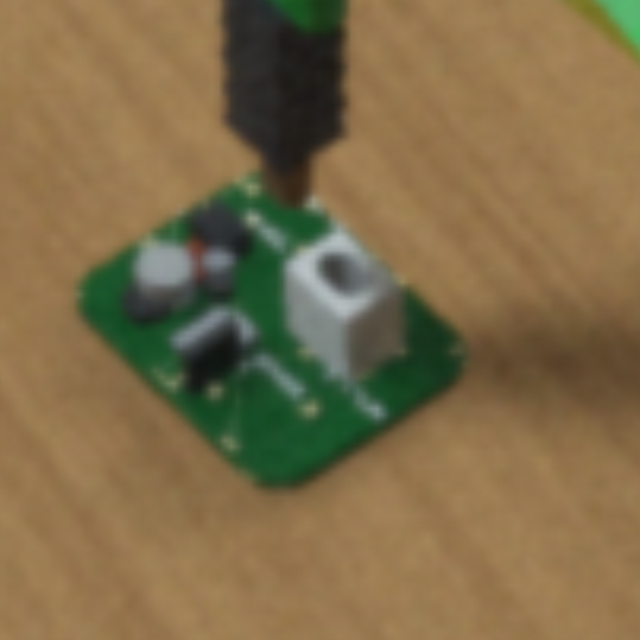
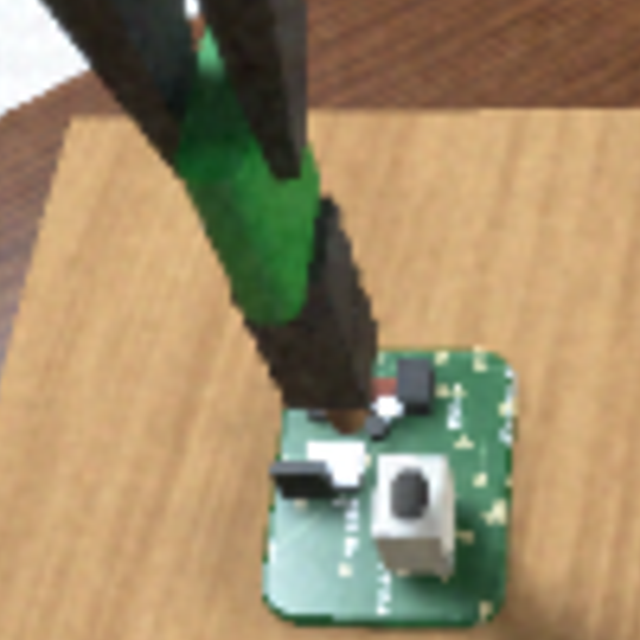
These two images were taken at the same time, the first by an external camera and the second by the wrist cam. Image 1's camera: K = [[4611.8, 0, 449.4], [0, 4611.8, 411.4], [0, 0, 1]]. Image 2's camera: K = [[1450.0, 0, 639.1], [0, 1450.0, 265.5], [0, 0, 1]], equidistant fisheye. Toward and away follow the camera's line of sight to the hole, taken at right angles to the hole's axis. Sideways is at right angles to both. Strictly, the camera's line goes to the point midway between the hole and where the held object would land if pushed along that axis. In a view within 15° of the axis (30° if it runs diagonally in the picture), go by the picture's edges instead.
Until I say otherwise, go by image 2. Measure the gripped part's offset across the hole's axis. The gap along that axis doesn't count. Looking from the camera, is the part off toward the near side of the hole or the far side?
Far side

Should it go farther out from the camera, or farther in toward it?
Farther in toward the camera, 5.8 mm.

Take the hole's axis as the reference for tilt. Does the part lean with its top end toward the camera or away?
toward

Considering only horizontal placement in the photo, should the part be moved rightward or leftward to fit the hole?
It should be moved rightward.
